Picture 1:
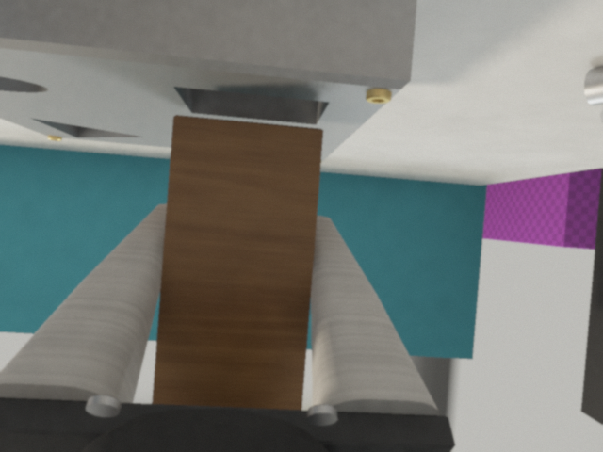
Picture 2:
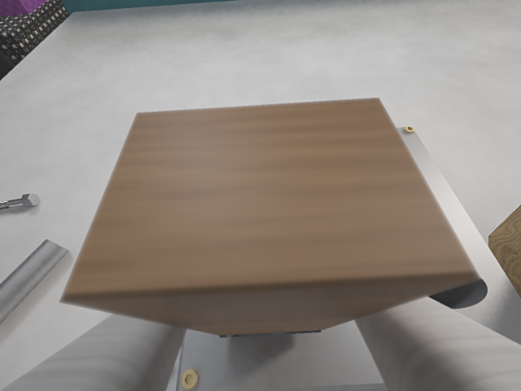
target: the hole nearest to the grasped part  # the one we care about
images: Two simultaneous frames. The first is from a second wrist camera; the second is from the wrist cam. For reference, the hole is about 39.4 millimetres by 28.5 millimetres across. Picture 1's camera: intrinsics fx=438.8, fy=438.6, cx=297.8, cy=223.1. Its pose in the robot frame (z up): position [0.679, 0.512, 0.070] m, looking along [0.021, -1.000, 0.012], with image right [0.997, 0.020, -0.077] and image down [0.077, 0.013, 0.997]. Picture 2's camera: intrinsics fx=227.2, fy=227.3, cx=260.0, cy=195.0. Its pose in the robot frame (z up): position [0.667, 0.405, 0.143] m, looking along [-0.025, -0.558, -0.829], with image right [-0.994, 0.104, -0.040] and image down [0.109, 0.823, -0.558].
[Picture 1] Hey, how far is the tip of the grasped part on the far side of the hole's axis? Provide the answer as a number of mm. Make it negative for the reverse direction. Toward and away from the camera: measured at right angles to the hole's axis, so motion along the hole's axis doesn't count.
-0.3
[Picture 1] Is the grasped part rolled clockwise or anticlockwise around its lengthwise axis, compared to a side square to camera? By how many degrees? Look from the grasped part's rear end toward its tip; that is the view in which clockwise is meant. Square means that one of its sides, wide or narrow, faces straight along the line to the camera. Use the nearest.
anticlockwise, 2°
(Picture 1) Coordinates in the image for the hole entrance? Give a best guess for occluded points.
(253, 108)
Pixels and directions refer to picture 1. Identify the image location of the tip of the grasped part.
(251, 131)
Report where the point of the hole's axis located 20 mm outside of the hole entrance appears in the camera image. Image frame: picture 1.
(248, 178)
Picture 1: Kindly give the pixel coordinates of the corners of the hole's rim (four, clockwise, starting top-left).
(173, 86), (329, 102), (316, 125), (191, 113)
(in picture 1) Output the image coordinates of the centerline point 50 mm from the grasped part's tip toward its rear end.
(237, 307)
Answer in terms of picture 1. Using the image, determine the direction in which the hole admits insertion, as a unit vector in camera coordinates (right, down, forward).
[0.08, -1.00, -0.01]
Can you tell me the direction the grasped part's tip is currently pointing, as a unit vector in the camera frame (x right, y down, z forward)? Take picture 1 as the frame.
[0.08, -1.00, -0.01]
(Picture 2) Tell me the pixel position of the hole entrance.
(268, 295)
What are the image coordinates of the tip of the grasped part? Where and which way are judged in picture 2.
(268, 292)
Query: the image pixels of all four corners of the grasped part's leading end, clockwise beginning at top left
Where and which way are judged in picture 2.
(223, 262), (309, 258), (321, 328), (220, 333)
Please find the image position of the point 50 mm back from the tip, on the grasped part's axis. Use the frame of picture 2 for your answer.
(265, 246)
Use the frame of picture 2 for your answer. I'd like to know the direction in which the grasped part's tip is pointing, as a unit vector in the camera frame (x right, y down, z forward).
[0.04, 0.55, 0.83]
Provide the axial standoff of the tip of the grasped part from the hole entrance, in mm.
6.8 mm
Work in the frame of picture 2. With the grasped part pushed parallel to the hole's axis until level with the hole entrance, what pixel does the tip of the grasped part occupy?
(268, 296)
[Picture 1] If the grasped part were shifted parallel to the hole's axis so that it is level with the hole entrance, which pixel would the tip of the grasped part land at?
(252, 107)
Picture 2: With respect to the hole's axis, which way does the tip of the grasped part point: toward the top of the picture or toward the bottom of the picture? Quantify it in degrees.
0°
